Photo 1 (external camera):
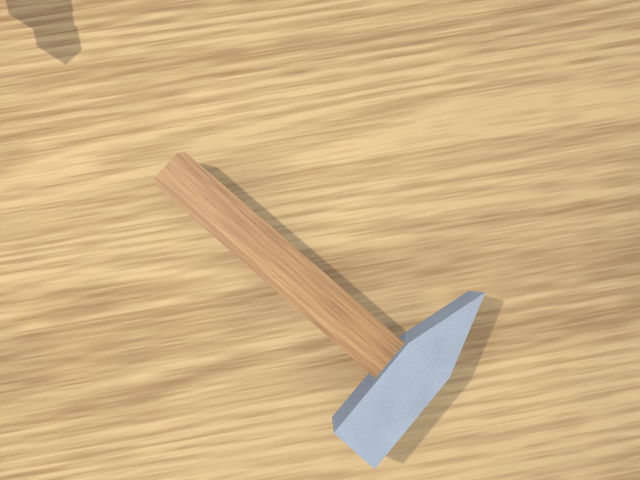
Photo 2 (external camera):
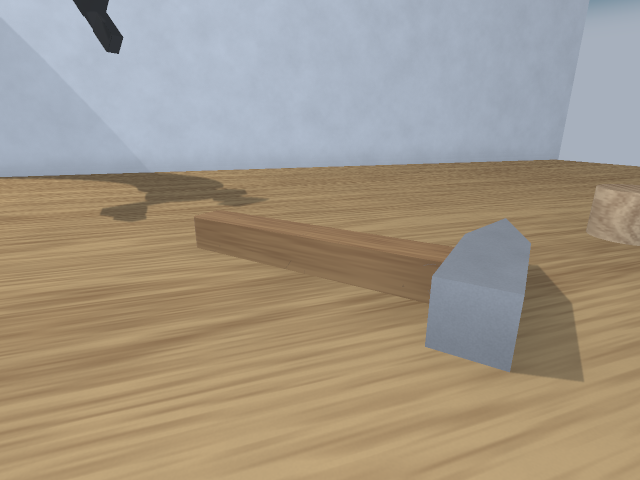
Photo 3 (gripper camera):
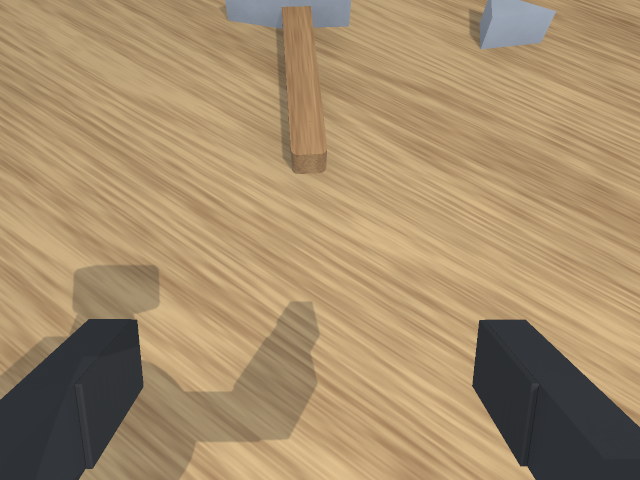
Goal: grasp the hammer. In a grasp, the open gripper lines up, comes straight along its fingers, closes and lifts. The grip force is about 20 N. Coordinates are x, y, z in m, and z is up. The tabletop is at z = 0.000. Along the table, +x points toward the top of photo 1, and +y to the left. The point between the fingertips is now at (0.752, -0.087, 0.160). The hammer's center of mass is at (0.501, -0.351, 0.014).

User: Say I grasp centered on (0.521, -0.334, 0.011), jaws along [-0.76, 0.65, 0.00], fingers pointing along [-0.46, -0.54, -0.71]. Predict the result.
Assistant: It's held firmly, and lifts cleanly.

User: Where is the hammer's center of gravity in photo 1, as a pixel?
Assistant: (391, 369)
